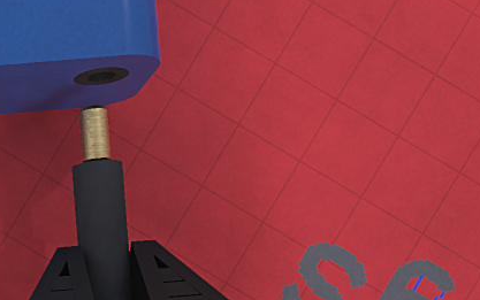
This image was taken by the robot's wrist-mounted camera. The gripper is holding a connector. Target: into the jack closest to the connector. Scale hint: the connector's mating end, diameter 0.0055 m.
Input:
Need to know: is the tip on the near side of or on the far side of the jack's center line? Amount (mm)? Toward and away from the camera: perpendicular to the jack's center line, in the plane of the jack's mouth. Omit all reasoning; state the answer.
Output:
far side, 1 mm
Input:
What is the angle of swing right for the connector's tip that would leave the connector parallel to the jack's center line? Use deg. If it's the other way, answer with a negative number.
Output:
0
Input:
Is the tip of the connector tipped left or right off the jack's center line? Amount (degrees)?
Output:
0°
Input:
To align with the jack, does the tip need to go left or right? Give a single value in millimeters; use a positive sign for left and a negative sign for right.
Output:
-2
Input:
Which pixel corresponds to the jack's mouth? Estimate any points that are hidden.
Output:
[101, 76]
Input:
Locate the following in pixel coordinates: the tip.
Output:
[92, 107]
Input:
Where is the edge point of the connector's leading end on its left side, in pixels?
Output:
[82, 109]
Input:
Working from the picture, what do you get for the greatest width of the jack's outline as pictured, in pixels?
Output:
31 px
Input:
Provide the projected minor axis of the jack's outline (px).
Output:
9 px
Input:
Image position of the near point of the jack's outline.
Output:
[101, 71]
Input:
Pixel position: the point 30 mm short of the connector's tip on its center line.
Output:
[104, 263]
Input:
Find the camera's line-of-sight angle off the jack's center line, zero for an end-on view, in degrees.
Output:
74°
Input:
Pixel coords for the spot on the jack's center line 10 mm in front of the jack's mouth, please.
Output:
[105, 128]
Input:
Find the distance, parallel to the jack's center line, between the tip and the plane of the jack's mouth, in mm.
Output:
5 mm
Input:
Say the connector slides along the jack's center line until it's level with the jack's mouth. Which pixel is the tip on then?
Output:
[90, 79]
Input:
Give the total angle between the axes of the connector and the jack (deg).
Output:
0°
